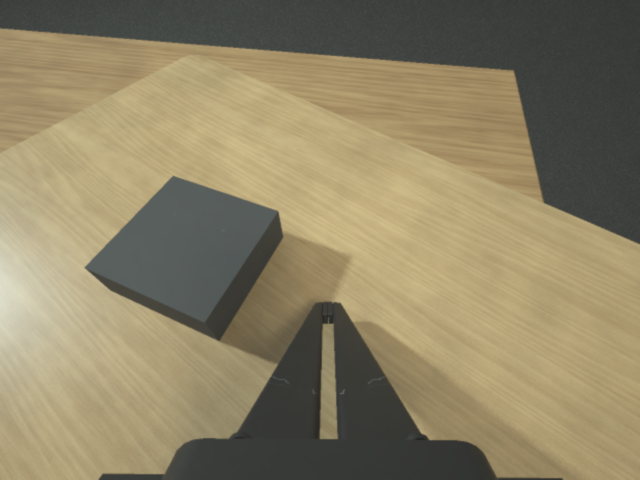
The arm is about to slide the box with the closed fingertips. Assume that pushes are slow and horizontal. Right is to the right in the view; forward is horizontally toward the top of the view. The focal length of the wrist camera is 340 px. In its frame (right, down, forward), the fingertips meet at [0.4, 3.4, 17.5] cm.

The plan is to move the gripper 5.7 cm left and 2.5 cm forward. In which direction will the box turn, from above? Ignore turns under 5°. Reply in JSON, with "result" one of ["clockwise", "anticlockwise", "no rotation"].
{"result": "no rotation"}

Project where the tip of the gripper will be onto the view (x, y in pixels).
[225, 264]

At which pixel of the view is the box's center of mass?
[194, 250]

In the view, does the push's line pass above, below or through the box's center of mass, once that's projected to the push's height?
Through it

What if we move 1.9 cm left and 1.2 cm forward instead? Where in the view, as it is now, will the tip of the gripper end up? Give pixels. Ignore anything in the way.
[291, 285]

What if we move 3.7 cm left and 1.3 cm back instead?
[254, 330]

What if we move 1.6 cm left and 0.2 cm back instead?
[296, 310]
